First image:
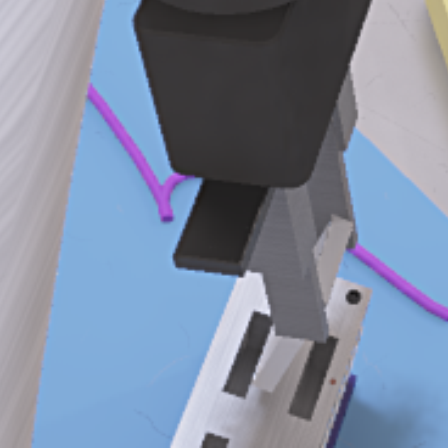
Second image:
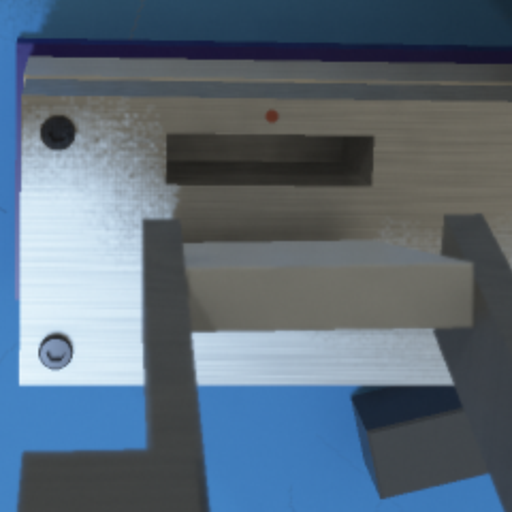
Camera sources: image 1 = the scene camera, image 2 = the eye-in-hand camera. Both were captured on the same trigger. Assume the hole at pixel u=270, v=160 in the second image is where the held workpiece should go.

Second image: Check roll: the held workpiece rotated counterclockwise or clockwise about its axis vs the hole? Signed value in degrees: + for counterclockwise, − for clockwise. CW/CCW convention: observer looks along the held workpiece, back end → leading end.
2
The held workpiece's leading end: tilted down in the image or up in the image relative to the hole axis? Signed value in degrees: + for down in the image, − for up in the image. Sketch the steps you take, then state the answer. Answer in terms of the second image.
Leading end at (270, 264)
50 mm back along its center line: (317, 290)
If it were straight, that would be at (332, 364)
The difference has a component of 72.2 px up in the image
At about 8.54 px/mm, that's 72.2 / 8.54 = 8.5 mm
Its back end leans asin(8.5 / 50) = 10° that way, so its leading end points down in the image
Answer: 10
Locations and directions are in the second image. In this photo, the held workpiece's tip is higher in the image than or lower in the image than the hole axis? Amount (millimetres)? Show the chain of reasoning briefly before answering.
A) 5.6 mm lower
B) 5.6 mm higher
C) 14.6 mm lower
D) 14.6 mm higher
Leading end at (270, 264), hole at (270, 160)
Gap along the axis ≈ 7.2 mm
Pushed straight in, it lands at (263, 254)
Its miss has a component of 93.7 px down in the image
Scale that way ≈ 6.43 px/mm
Offset = 93.7 / 6.43 = 14.6 mm
Answer: C
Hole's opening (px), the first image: (313, 375)
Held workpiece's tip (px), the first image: (275, 349)
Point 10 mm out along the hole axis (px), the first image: (317, 360)
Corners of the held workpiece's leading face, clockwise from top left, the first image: (278, 306), (297, 314), (271, 393), (251, 385)
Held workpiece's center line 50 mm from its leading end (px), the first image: (321, 274)
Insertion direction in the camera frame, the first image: [-0.19, 0.68, 0.70]
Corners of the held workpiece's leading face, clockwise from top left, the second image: (166, 243), (372, 239), (373, 286), (167, 289)
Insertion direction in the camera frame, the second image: [-0.07, -0.15, 0.99]
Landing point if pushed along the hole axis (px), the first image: (272, 359)
